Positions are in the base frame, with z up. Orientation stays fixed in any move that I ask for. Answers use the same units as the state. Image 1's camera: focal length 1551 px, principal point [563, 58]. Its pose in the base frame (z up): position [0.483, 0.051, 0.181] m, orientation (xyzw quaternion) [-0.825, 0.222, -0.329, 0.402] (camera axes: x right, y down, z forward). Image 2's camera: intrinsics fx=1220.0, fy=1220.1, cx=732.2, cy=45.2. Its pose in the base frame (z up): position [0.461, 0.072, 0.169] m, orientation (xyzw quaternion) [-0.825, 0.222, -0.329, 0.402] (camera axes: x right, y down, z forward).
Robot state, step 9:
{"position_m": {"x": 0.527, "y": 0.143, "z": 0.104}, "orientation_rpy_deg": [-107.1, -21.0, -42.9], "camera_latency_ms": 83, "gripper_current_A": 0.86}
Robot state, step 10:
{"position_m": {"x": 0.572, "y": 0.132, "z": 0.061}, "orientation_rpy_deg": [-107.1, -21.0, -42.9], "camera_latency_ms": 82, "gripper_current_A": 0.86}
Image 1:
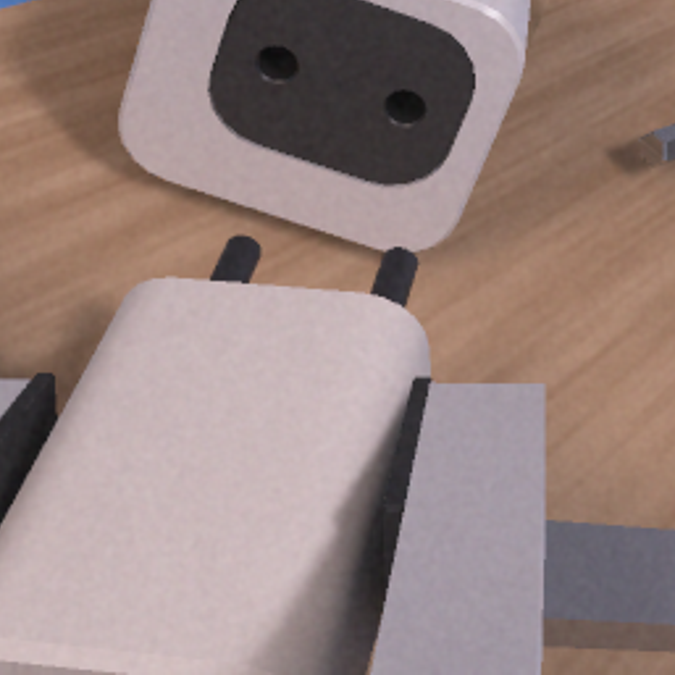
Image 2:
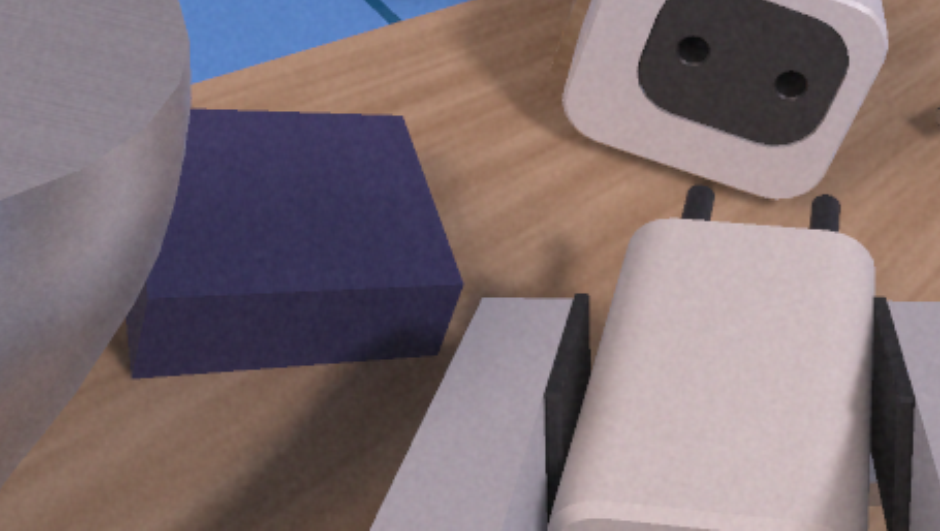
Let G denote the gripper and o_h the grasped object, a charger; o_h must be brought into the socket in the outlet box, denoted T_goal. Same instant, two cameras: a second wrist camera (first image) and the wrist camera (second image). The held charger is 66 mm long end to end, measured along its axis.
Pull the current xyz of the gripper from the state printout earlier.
{"x": 0.572, "y": 0.132, "z": 0.061}
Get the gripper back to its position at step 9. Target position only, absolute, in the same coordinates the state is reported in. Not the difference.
{"x": 0.527, "y": 0.143, "z": 0.104}
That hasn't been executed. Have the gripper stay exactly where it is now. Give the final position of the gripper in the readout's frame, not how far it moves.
{"x": 0.572, "y": 0.132, "z": 0.061}
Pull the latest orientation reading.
[-107.1, -21.0, -42.9]
